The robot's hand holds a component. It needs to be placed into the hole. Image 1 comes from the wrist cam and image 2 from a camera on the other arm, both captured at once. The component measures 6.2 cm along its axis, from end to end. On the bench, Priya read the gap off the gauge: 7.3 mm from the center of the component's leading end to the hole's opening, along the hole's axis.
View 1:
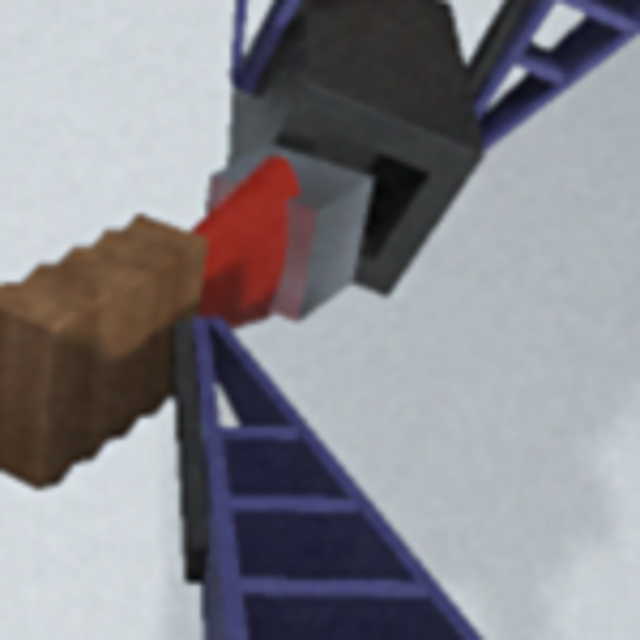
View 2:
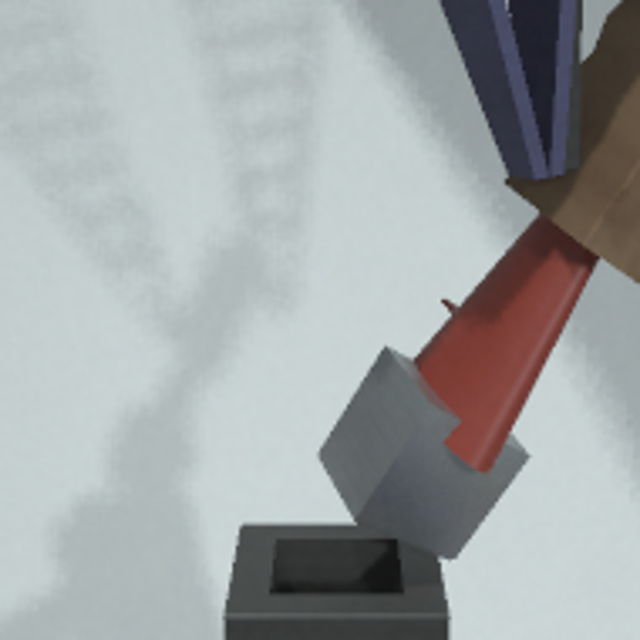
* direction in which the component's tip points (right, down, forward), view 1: [0.59, -0.36, 0.73]
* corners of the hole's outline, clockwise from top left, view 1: (323, 129), (431, 173), (373, 261), (270, 220)
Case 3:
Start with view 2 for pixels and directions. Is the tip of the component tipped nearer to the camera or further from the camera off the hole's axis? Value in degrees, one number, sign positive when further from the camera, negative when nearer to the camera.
-1
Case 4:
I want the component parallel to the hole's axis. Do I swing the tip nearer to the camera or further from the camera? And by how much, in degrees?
1 degree further
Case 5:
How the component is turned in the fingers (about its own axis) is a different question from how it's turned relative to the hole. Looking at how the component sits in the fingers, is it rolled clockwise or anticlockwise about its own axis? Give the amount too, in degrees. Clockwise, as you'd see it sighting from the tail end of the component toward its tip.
5 degrees clockwise
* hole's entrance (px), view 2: (336, 565)
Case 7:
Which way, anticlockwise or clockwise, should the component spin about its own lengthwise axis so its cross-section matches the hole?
clockwise
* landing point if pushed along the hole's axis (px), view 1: (311, 182)
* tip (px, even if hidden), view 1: (312, 212)
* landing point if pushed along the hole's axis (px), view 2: (381, 565)
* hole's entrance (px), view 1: (349, 197)
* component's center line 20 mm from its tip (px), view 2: (481, 364)
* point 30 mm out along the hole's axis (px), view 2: (336, 311)
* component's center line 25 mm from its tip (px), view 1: (212, 274)
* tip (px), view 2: (383, 509)
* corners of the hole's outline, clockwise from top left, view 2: (276, 538), (397, 538), (404, 594), (269, 594)
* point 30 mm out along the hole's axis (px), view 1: (358, 335)
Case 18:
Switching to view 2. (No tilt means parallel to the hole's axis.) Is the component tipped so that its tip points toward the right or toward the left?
Its tip points toward the left.
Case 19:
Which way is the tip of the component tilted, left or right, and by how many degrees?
Left, 32 degrees
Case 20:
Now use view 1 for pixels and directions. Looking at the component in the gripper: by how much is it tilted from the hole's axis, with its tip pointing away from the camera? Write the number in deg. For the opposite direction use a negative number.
16
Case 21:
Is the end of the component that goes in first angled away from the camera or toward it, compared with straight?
away
